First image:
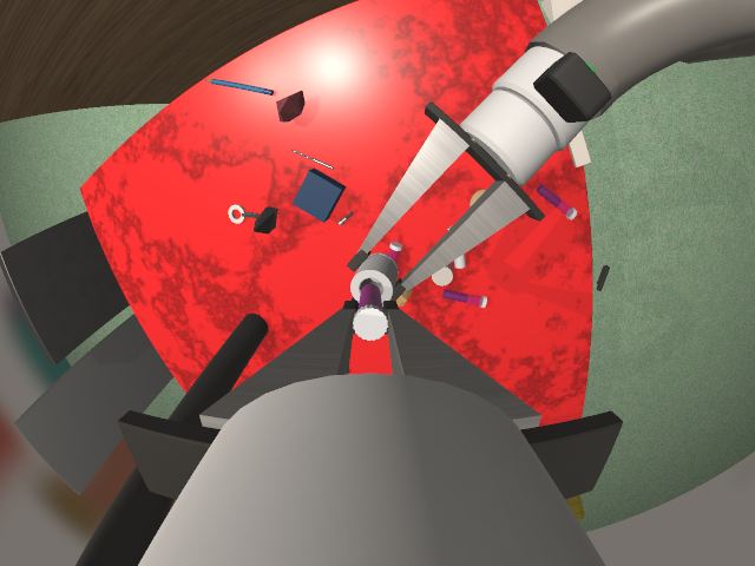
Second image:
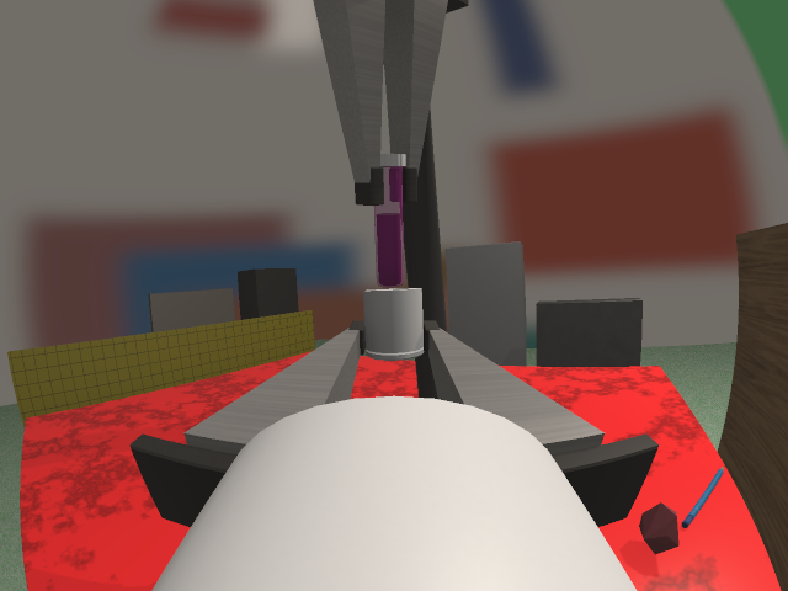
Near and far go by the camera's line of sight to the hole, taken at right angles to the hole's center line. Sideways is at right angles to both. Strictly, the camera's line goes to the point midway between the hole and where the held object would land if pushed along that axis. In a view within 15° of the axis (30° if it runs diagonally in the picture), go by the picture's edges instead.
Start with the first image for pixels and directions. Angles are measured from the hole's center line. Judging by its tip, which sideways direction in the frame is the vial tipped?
Left

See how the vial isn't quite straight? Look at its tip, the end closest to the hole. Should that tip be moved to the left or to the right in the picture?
Right

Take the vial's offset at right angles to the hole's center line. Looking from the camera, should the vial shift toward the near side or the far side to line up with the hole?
Near side

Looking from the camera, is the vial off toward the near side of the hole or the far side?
Far side

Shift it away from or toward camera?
Toward

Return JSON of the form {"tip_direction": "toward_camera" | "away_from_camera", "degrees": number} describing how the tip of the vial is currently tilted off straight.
{"tip_direction": "away_from_camera", "degrees": 17}

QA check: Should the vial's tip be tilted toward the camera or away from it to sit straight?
The tip should be tilted 17° toward the camera.

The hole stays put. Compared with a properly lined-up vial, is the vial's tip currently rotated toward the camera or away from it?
The tip is rotated 17° away from the camera.
